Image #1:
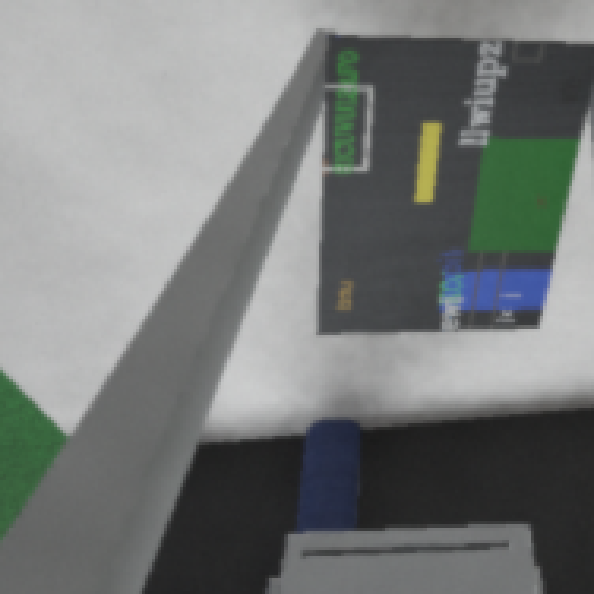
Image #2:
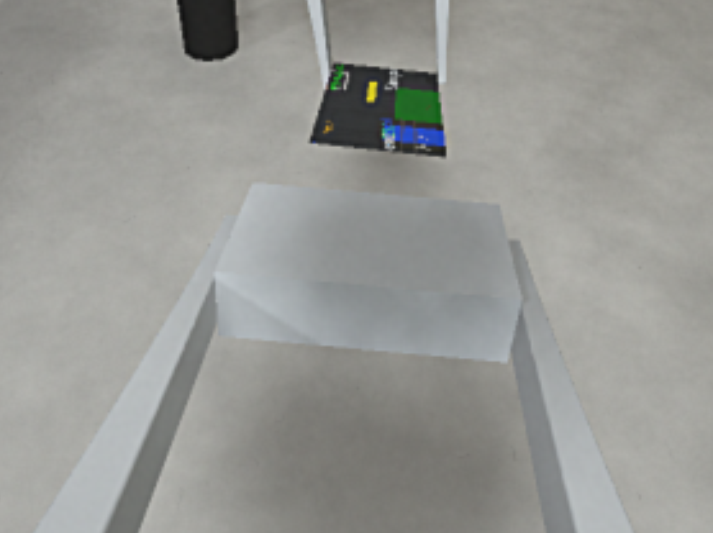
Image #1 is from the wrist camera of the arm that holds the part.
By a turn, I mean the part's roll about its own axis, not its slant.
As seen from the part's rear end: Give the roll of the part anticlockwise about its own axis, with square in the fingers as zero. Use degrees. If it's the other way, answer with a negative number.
9.5
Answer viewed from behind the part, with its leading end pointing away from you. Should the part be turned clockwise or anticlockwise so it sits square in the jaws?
Clockwise
